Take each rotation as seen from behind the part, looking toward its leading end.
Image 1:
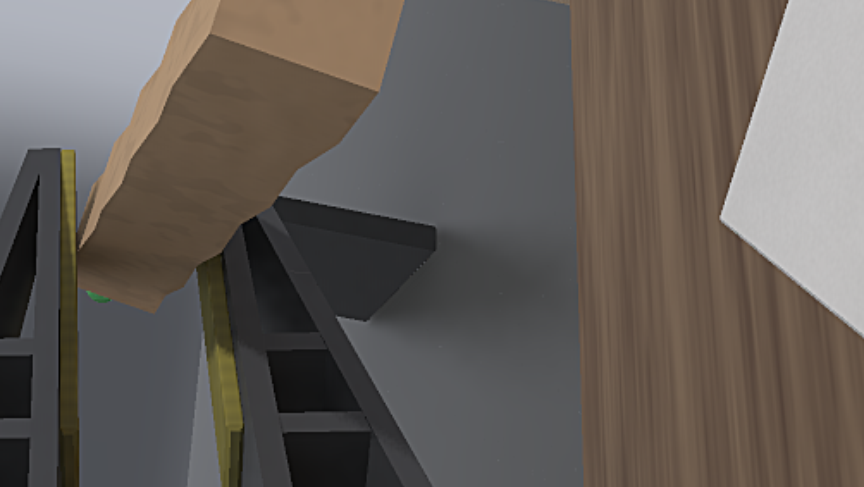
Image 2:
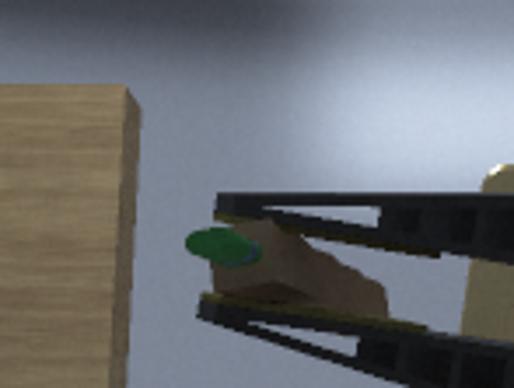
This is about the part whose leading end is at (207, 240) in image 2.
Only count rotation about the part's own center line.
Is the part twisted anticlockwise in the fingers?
No
